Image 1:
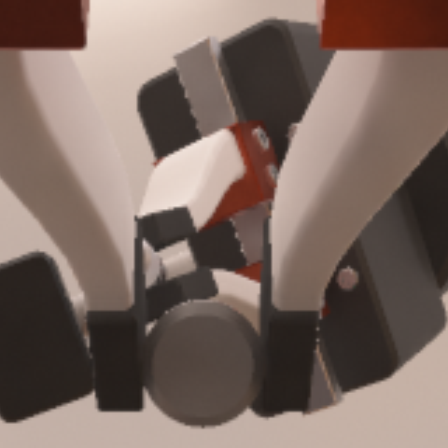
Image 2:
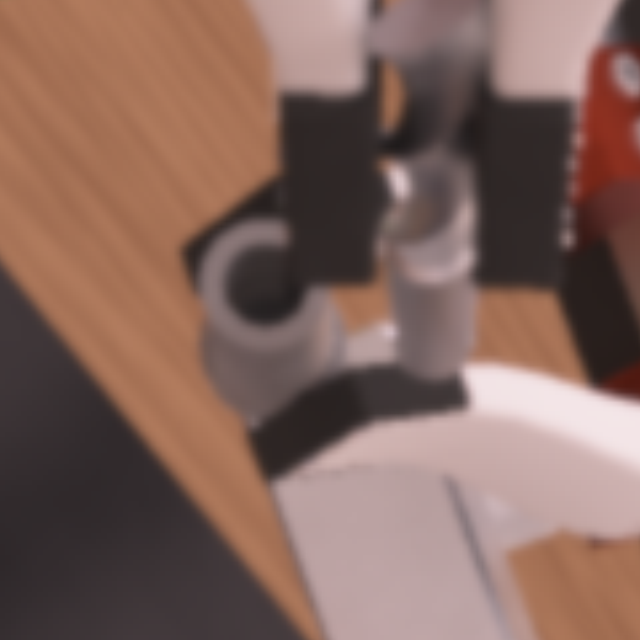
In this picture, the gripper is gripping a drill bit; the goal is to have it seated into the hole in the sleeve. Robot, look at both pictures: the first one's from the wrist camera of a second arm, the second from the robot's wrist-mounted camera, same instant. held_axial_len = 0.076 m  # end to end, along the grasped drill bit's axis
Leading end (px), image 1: (124, 257)
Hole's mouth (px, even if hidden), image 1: (202, 348)
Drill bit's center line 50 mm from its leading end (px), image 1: (143, 270)
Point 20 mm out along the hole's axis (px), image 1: (202, 338)
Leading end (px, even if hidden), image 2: (433, 341)
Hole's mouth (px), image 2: (265, 284)
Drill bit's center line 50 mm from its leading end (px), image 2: (429, 162)
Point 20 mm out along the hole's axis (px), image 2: (257, 216)
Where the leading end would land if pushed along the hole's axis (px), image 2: (431, 351)
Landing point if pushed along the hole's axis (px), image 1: (122, 257)
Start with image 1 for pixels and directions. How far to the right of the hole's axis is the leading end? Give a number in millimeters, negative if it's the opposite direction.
-11.1
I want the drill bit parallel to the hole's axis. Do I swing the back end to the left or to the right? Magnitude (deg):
Left, 0.3°
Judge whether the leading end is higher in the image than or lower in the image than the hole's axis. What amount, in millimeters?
Higher, 12.4 mm
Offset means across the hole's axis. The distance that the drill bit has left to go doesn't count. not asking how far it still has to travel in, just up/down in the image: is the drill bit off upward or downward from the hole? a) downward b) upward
b
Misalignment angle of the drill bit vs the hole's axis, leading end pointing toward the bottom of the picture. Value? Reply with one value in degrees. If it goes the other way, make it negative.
-2.9
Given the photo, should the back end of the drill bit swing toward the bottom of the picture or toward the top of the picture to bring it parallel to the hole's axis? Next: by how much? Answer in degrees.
Up, 2.9°
